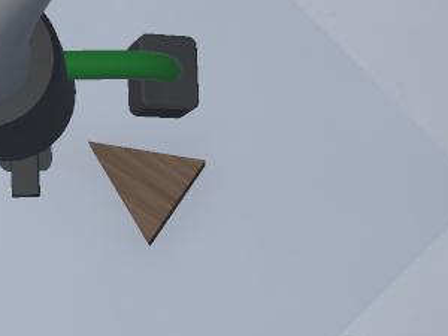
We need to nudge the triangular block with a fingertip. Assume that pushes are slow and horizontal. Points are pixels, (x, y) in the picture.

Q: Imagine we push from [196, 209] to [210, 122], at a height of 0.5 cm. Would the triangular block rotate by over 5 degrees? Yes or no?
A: Yes
